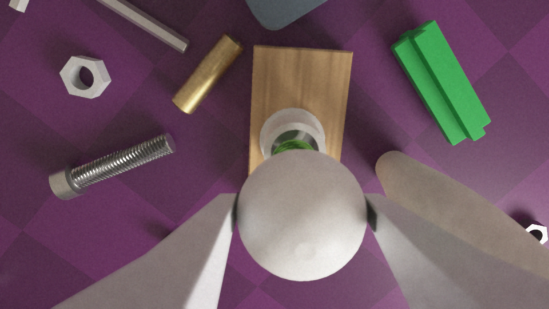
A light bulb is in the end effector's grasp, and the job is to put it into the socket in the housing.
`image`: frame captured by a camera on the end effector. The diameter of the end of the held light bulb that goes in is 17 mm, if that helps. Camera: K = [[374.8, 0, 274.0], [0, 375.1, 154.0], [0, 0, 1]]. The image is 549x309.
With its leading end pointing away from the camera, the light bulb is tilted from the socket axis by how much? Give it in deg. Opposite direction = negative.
-4
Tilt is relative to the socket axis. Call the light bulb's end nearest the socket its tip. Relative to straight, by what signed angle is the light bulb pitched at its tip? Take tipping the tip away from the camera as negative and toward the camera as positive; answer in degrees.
+4°
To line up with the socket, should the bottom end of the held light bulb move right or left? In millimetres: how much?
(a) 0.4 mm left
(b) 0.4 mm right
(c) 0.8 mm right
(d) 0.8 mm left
c
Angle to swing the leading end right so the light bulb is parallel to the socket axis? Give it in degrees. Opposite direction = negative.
-1
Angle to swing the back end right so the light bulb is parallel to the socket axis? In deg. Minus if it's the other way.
1
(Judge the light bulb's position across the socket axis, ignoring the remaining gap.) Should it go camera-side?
Yes.
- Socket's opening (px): [294, 153]
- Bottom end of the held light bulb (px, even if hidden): [294, 160]
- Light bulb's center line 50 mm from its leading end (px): [304, 239]
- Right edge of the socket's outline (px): [318, 148]
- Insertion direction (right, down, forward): [-0.01, -0.30, 0.95]
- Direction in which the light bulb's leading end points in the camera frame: [0.00, -0.37, 0.93]
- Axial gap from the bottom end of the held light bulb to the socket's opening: 4.7 mm
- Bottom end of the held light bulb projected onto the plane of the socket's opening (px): [293, 156]
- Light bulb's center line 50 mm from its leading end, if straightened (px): [306, 226]
